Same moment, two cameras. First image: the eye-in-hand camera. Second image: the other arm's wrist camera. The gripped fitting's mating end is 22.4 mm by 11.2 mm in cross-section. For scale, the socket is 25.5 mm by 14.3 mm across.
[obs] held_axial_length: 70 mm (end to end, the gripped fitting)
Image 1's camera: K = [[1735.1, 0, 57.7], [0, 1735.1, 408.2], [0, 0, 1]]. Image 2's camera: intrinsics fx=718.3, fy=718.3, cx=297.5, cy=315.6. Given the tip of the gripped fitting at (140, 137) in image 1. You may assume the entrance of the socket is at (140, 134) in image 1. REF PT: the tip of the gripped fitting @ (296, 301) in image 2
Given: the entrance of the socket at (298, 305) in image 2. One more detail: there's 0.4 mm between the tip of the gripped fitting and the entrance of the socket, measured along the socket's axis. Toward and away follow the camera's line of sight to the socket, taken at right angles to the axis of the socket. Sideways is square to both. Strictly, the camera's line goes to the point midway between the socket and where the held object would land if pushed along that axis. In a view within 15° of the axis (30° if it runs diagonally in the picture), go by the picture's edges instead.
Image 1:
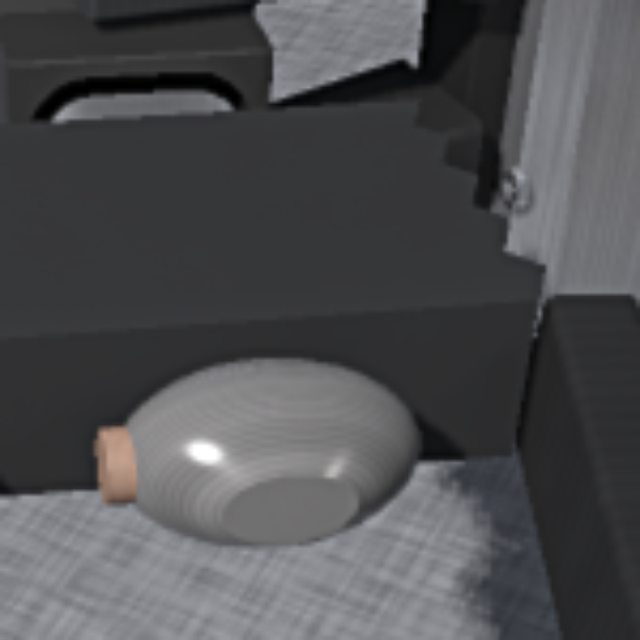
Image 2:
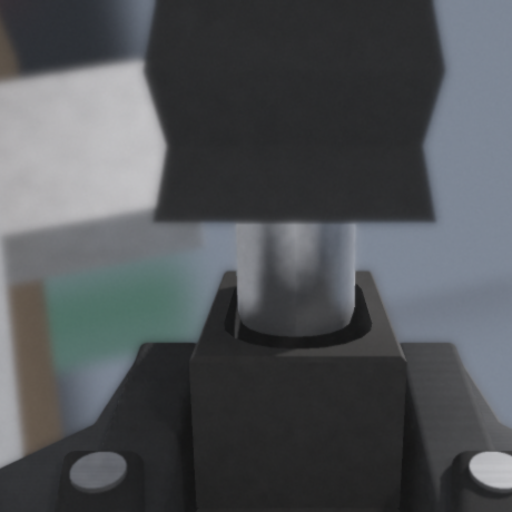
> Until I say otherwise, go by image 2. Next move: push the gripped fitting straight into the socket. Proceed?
Yes. It's lined up and straight, so guide it straight in.

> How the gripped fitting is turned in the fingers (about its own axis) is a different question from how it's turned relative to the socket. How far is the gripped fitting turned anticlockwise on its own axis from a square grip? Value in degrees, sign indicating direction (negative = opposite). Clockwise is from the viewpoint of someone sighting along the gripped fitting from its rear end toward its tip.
0.2
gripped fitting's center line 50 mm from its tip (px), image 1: (237, 377)
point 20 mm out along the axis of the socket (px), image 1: (172, 216)
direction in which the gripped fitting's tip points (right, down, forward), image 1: [-0.13, -0.55, 0.82]
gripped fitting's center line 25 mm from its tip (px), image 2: (295, 44)
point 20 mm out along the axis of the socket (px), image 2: (298, 105)
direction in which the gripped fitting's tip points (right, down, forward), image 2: [0.00, 0.95, 0.32]
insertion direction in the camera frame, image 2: [0.00, 0.95, 0.32]
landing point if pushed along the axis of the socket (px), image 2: (296, 305)
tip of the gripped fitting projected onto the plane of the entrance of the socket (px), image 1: (140, 135)
